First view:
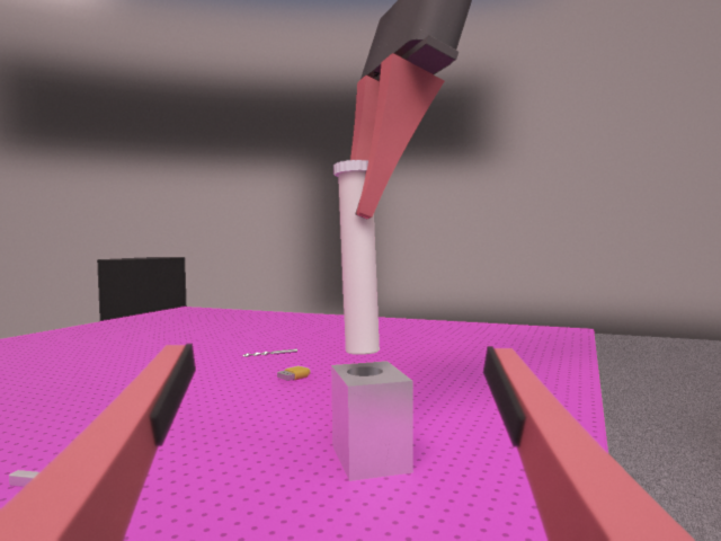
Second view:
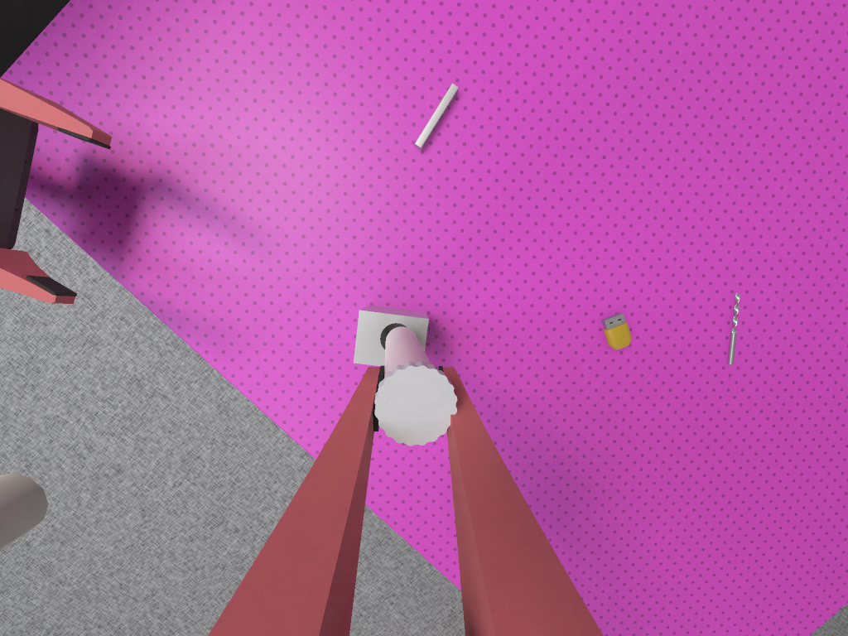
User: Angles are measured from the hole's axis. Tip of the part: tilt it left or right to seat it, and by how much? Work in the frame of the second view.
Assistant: Right by 4°
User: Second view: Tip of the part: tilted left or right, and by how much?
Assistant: Left by 4°
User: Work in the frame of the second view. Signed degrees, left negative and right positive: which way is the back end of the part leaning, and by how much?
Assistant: +4°
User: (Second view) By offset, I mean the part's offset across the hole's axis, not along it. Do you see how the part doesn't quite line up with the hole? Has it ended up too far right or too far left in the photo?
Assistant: It's ended up too far right.
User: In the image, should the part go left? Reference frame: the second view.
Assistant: Yes
